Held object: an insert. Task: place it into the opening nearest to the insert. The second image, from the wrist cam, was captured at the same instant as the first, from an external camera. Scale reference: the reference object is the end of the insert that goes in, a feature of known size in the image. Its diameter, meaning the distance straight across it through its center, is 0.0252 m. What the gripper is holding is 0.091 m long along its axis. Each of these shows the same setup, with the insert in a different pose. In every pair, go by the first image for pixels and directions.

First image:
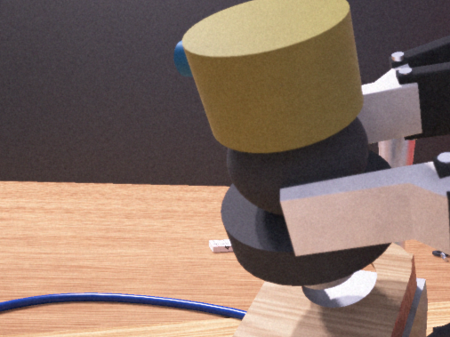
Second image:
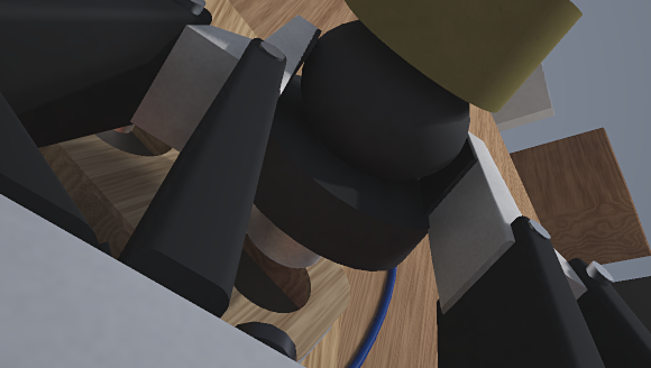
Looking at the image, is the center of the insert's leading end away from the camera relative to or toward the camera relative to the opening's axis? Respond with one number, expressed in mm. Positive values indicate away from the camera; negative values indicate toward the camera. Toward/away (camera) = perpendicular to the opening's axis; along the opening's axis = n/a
-1.8
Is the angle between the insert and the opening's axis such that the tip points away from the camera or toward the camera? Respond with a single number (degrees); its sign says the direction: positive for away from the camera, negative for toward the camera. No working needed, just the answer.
0
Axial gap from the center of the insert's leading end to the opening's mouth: 9.6 mm

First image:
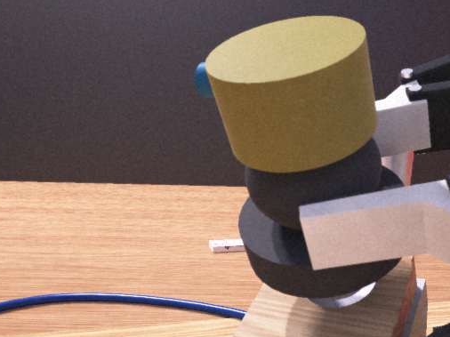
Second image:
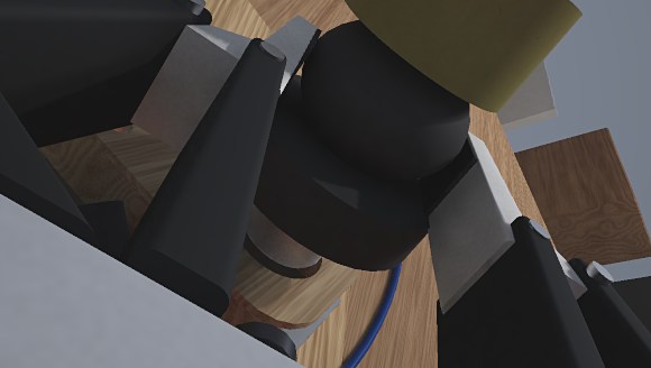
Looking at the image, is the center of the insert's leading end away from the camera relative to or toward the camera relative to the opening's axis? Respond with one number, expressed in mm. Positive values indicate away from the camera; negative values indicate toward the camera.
0.1
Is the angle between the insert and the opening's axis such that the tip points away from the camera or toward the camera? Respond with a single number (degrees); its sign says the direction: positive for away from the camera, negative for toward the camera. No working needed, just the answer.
0
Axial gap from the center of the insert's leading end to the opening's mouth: 1.2 mm
